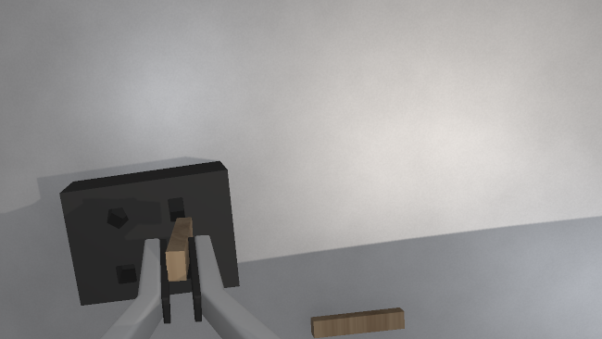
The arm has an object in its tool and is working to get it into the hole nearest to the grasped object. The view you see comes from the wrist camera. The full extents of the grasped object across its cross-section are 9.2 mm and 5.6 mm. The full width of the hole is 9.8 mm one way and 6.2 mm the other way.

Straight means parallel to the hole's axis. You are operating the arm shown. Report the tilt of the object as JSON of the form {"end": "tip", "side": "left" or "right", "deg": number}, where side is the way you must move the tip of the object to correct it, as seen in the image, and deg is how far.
{"end": "tip", "side": "left", "deg": 5.2}
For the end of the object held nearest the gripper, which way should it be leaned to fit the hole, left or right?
right
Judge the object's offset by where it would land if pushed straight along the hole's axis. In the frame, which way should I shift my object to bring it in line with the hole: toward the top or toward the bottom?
top
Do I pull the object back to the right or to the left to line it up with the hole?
left
